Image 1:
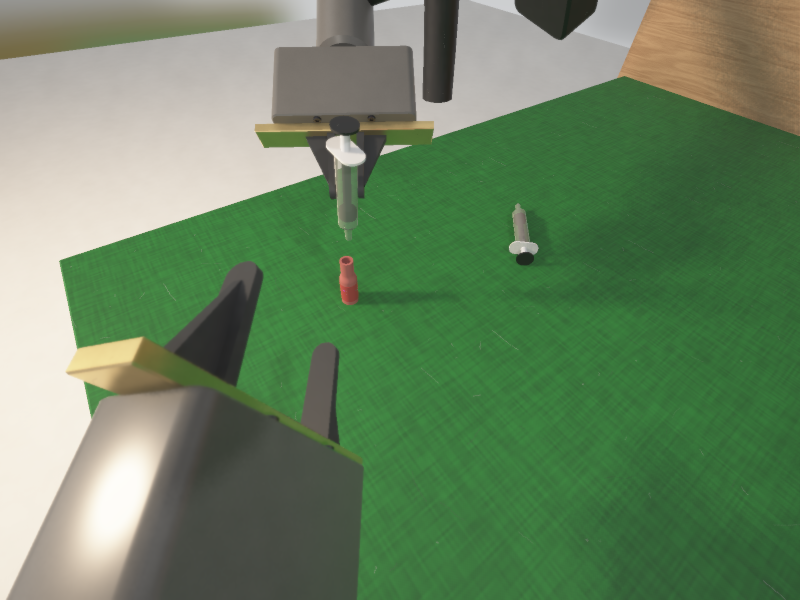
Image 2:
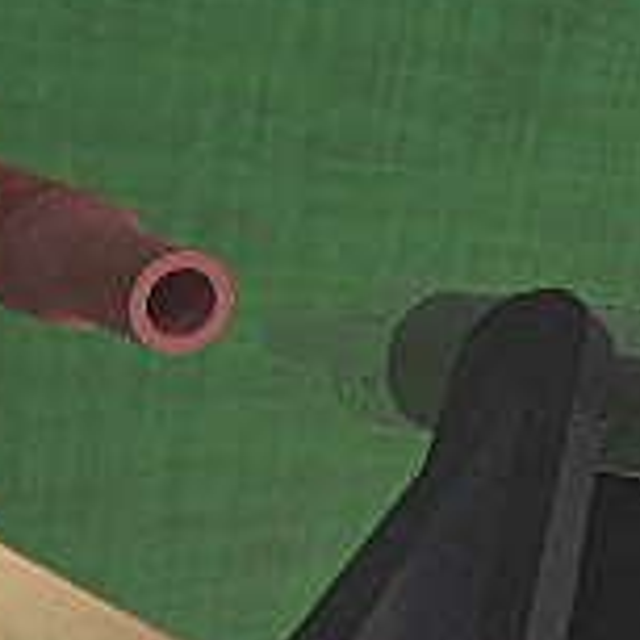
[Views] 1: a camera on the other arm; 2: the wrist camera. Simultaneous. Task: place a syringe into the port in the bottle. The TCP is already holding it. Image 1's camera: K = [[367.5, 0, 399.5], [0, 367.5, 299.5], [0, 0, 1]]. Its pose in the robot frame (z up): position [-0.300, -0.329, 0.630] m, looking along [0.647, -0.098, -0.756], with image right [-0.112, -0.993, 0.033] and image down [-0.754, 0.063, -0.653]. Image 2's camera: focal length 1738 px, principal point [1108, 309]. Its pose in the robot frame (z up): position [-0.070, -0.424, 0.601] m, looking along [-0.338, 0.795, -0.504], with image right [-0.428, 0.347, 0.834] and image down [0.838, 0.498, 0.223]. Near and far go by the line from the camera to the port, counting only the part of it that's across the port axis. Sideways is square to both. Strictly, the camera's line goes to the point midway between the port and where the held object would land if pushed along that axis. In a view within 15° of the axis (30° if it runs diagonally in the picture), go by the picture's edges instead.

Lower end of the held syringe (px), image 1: [348, 238]
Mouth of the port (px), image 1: [346, 260]
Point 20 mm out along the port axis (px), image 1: [344, 240]
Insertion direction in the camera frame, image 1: [-0.03, 0.65, 0.76]
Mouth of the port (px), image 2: [182, 302]
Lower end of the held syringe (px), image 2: [286, 336]
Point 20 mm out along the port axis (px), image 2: [302, 349]
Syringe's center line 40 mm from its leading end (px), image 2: [599, 385]
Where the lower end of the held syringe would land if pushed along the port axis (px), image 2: [155, 285]
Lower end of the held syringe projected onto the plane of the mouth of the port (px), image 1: [350, 260]
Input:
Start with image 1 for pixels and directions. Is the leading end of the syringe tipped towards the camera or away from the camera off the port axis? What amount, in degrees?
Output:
Away, 7 deg
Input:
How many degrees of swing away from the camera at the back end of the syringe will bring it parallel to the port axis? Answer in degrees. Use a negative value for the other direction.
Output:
7
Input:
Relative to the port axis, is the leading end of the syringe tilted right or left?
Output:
Left
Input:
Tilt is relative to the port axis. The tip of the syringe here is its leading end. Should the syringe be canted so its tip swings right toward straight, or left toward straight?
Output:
Right
